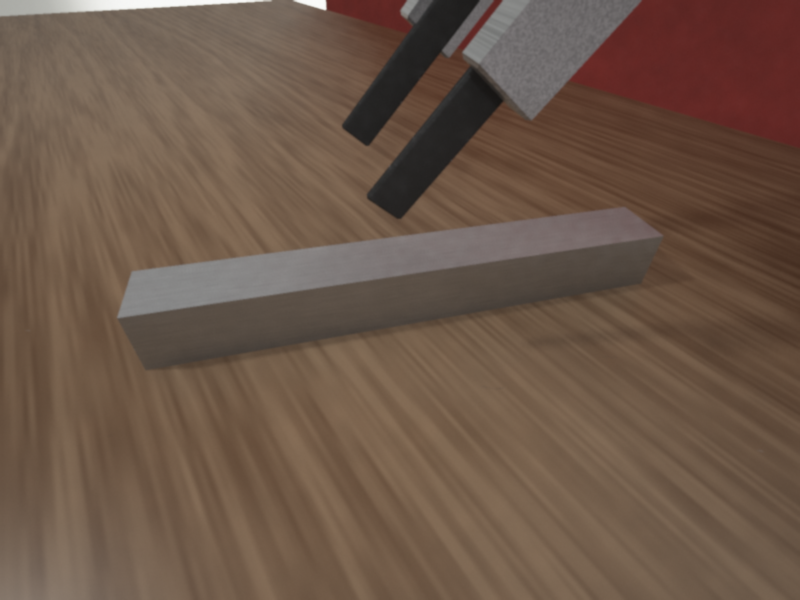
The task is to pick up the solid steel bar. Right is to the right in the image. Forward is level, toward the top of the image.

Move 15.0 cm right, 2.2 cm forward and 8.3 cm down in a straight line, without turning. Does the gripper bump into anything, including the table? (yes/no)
yes
